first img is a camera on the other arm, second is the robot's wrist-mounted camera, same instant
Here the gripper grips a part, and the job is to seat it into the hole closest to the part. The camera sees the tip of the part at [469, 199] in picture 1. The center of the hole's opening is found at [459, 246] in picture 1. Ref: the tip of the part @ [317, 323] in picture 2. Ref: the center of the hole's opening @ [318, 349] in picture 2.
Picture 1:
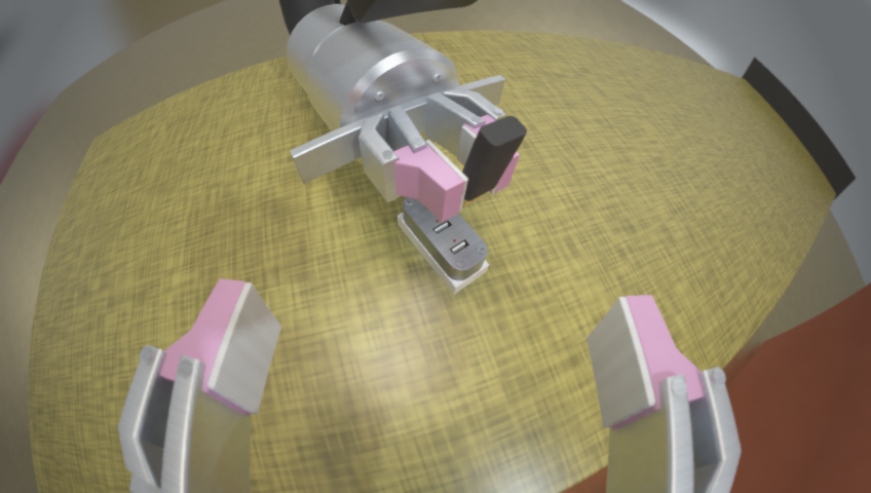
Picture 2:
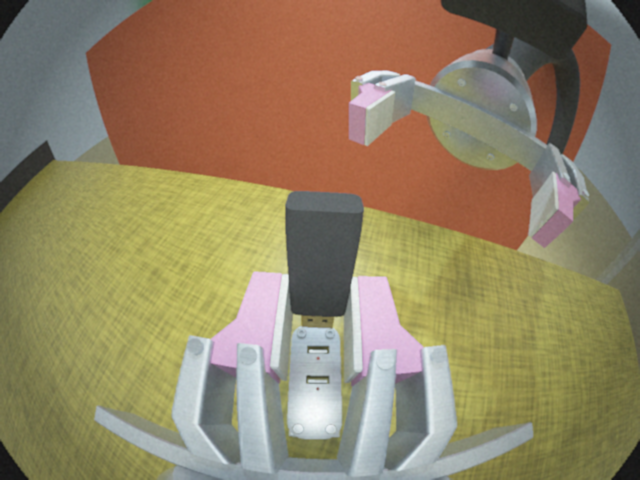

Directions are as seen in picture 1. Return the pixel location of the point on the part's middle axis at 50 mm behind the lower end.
[502, 133]
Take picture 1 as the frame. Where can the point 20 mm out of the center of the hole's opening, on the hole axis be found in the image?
[464, 228]
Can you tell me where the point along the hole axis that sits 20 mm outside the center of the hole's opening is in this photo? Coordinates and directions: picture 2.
[318, 338]
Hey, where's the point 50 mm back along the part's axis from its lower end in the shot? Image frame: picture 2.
[324, 208]
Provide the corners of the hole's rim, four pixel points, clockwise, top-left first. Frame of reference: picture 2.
[307, 345], [329, 345], [329, 353], [306, 353]
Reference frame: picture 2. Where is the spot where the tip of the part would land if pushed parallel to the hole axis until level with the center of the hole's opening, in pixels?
[316, 352]
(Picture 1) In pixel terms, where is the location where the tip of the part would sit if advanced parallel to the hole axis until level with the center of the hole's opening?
[458, 243]
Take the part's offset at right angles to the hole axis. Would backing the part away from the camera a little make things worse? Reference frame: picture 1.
Yes
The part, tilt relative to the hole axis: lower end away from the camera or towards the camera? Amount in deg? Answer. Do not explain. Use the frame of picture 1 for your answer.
away, 7 deg
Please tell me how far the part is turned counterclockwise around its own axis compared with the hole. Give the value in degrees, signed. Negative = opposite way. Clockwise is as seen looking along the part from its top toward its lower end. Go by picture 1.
-1
